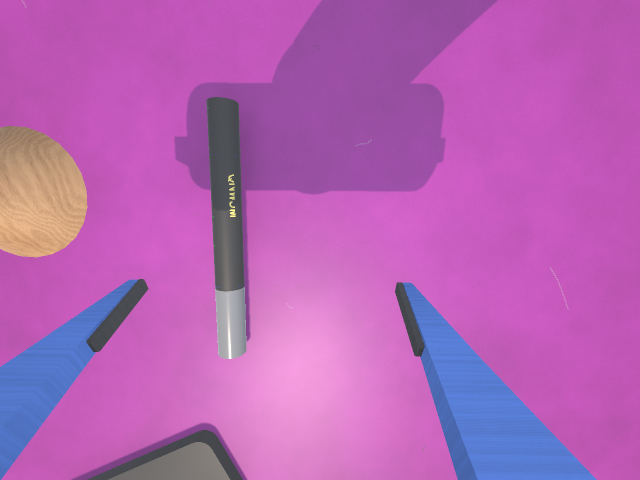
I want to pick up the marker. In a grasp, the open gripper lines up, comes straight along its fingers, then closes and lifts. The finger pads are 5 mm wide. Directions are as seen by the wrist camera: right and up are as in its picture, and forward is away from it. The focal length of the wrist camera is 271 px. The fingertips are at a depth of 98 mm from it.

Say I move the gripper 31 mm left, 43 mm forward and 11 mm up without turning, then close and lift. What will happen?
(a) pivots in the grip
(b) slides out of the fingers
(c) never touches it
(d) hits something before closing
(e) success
c

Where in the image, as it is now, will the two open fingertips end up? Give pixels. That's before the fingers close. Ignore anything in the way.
[139, 249] and [311, 251]

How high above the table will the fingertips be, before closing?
21 mm

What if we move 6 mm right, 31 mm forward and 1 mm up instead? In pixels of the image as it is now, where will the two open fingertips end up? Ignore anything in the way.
[201, 270] and [389, 273]

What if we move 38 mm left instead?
[42, 283] and [289, 286]

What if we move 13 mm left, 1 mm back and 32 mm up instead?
[109, 195] and [360, 197]
